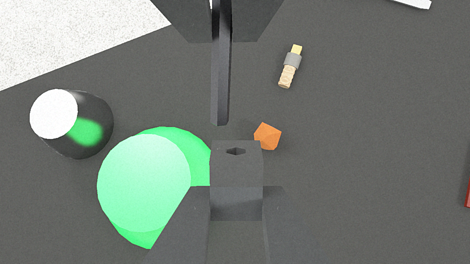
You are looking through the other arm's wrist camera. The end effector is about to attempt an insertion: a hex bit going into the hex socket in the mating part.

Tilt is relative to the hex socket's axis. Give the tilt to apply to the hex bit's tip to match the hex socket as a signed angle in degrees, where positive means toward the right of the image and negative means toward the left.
+2°
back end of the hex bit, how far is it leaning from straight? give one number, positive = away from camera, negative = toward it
-9°
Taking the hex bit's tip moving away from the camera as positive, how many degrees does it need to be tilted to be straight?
-9°
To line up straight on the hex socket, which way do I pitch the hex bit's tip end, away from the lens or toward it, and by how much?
Toward the lens, 9°
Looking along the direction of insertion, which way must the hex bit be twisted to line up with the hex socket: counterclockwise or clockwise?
counterclockwise
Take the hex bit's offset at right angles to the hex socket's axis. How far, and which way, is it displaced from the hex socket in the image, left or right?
6 mm left
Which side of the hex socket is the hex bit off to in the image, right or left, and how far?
Left, 6 mm
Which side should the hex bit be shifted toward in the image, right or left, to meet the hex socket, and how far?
Right, 6 mm
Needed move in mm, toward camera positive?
8 mm
